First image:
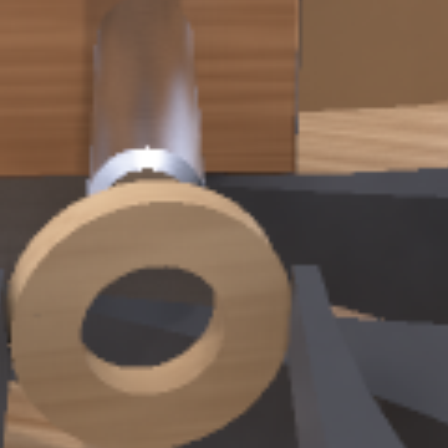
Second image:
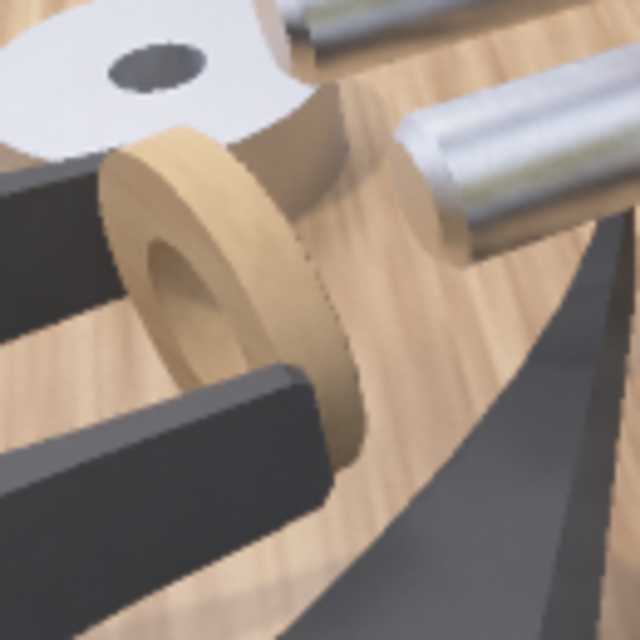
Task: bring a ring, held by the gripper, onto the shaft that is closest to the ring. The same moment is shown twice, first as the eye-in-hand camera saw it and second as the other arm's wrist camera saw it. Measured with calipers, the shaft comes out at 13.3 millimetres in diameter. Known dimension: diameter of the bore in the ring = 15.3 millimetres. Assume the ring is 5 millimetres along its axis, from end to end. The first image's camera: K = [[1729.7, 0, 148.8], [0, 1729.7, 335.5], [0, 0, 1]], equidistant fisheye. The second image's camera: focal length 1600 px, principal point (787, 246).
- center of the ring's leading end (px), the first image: (144, 306)
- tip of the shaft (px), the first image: (146, 209)
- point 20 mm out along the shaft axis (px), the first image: (148, 298)
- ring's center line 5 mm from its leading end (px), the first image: (153, 330)
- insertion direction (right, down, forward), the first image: [-0.01, -0.52, 0.86]
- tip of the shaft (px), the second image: (414, 199)
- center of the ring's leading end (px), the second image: (260, 299)
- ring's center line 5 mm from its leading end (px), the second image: (202, 328)
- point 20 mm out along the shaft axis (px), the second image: (165, 284)
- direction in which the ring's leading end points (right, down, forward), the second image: [0.71, -0.42, 0.56]
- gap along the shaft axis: 13 mm
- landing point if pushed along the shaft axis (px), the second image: (419, 242)
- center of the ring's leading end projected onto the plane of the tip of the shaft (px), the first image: (143, 246)

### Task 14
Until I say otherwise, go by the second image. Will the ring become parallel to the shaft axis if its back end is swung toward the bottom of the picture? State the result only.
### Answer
no

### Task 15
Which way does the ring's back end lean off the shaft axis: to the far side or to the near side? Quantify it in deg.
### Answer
8 degrees to the near side

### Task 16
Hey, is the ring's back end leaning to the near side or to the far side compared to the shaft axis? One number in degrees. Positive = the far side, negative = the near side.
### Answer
-8

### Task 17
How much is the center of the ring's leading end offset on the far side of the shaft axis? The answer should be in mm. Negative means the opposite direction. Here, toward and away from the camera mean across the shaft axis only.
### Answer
3

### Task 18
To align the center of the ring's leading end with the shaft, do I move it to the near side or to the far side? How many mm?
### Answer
3 mm to the near side

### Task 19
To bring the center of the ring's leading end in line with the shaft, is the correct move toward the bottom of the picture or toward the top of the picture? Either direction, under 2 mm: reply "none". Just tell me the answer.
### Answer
up

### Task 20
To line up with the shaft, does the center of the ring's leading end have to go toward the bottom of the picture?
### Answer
no

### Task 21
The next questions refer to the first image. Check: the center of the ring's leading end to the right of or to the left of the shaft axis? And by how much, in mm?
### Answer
0 mm

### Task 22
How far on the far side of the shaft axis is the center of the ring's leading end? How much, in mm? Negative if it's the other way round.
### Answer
5

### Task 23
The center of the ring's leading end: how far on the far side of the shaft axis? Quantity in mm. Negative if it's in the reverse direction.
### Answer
5
